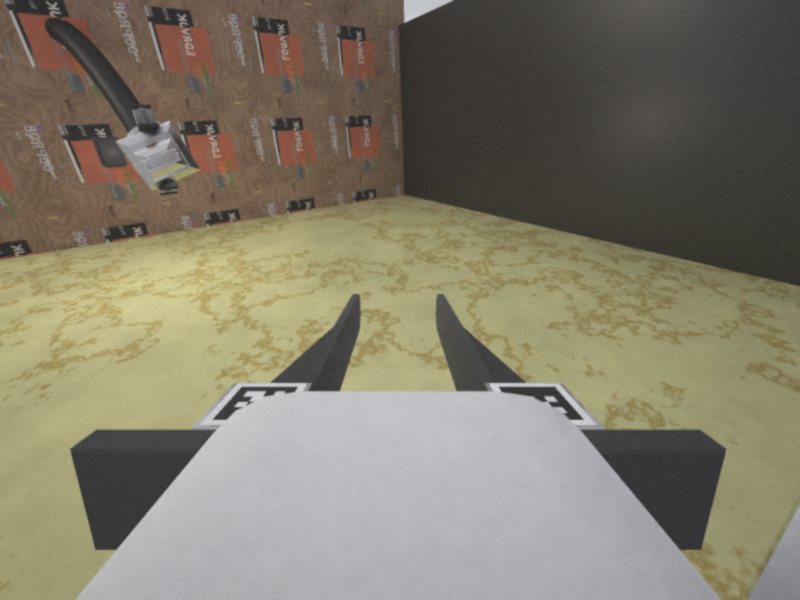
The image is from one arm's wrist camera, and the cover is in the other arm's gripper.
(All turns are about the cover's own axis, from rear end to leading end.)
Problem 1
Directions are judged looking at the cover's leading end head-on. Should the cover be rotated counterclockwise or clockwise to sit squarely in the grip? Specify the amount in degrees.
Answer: 18° clockwise

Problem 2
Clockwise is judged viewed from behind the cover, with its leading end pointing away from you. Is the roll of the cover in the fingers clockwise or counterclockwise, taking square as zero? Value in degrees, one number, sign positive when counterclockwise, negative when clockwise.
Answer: -18

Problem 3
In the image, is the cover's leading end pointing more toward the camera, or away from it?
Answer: Toward

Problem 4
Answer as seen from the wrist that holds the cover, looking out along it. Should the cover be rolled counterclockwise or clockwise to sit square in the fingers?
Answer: Counterclockwise

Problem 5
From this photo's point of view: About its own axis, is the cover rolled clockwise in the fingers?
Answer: No
